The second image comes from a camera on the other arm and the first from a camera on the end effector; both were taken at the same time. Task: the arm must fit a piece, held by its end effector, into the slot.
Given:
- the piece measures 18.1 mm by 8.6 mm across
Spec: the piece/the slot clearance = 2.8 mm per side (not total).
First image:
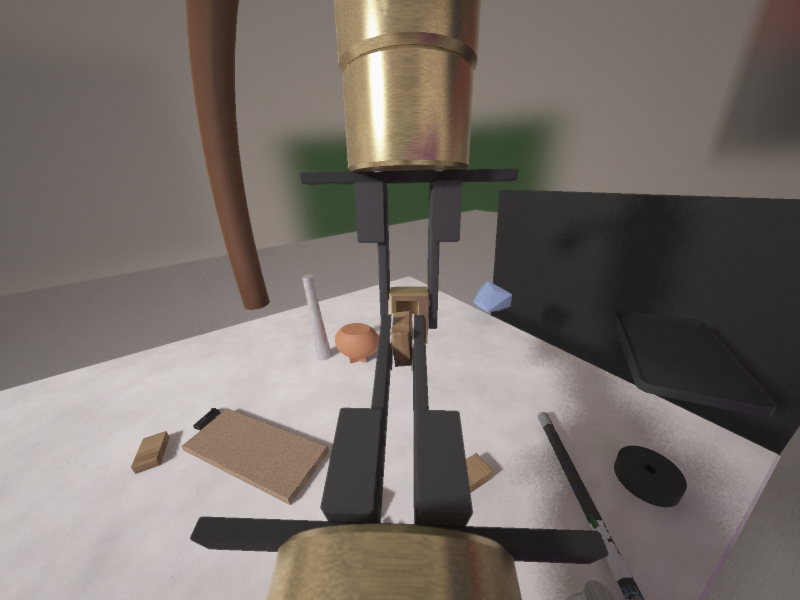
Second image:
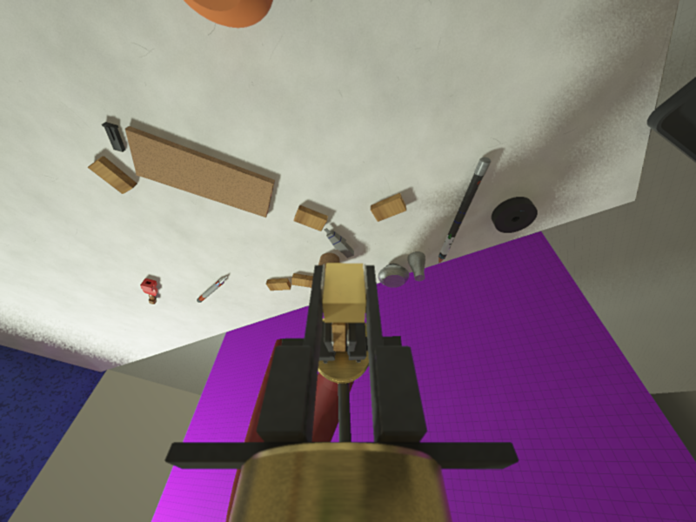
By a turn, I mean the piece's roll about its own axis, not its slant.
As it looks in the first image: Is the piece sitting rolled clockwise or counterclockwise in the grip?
counterclockwise
